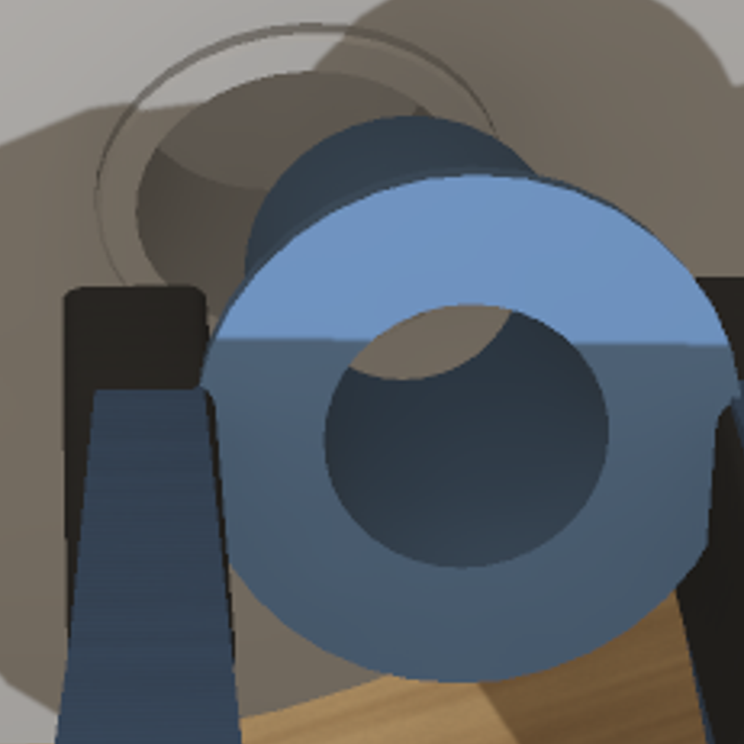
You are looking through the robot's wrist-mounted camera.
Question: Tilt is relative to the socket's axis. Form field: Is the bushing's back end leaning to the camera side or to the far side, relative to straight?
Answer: The back end leans 23° to the camera side.
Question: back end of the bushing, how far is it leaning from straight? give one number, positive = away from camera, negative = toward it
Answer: -23°
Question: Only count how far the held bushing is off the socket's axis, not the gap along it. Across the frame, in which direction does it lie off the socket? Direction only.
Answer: right
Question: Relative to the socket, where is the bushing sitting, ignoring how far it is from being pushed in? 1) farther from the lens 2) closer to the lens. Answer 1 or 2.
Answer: 1
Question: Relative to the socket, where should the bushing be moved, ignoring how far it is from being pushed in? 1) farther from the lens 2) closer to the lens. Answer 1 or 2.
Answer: 2
